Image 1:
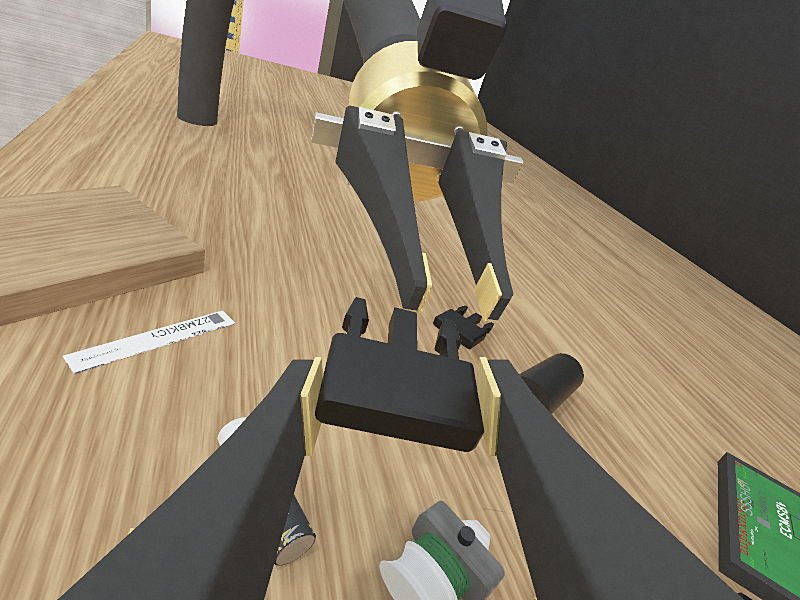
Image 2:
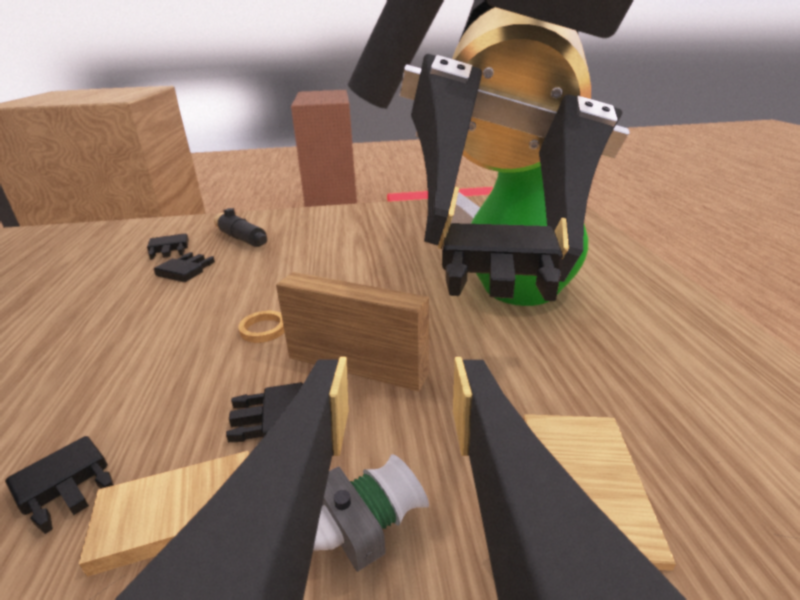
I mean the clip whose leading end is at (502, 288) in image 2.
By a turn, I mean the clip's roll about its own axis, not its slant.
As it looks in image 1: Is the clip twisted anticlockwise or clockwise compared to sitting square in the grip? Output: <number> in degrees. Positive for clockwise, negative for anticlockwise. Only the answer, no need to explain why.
+16
